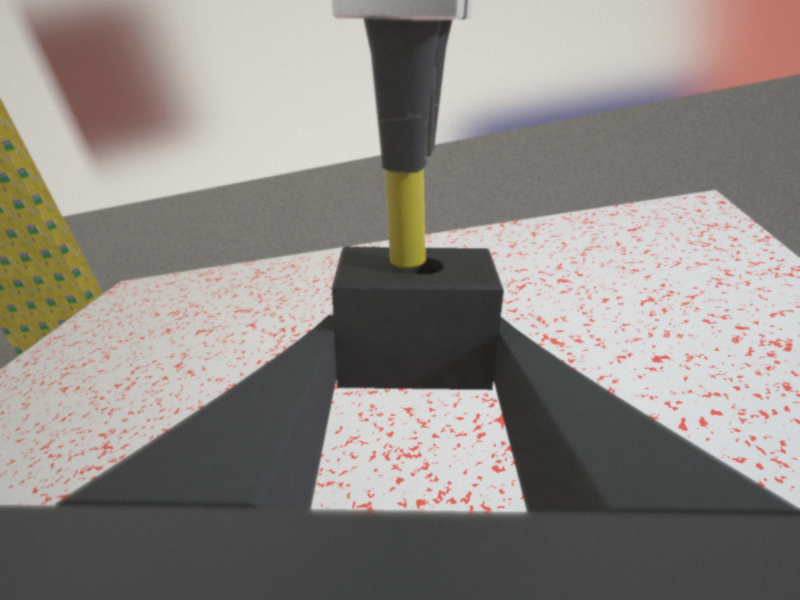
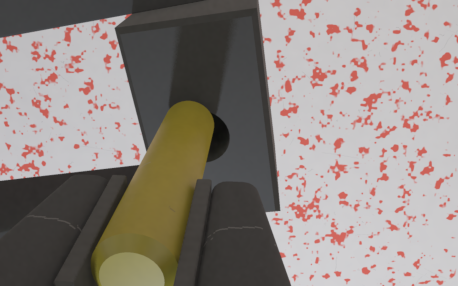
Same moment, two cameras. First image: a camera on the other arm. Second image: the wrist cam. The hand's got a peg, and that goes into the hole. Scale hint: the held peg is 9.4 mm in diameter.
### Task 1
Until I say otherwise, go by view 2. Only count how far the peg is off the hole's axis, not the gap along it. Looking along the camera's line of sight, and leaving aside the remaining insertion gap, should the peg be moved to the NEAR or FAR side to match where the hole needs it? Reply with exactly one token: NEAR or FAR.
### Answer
FAR

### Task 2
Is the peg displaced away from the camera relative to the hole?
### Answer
No

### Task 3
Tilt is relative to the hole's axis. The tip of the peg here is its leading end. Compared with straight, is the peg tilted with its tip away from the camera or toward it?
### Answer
It's tilted with its tip away from the camera.

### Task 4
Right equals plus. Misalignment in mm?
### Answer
-2.8 mm

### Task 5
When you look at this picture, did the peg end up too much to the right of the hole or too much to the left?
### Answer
left

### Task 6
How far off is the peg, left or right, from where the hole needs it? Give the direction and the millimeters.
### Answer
2.8 mm left
